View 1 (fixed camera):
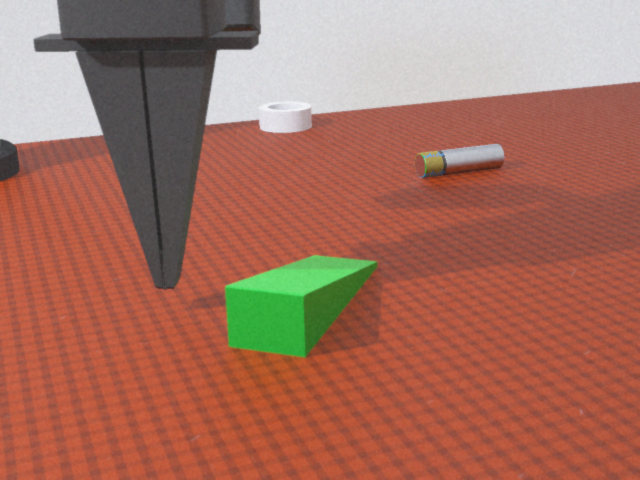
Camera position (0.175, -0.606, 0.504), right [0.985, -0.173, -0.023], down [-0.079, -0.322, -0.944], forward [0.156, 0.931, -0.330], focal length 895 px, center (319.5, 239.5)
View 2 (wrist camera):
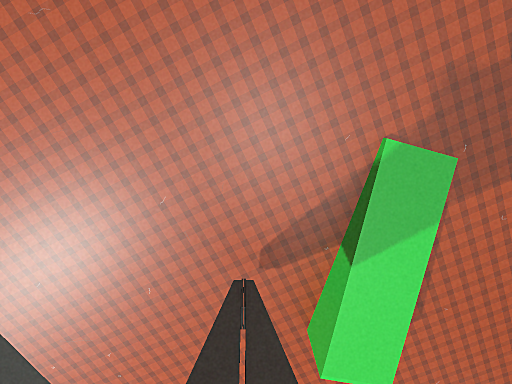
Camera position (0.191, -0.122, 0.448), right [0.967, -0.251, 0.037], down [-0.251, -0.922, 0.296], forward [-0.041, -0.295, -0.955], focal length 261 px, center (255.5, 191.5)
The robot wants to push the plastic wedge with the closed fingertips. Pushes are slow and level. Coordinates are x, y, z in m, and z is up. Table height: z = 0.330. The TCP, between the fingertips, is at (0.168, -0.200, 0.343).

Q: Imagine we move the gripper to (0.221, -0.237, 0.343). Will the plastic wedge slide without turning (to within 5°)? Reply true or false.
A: false
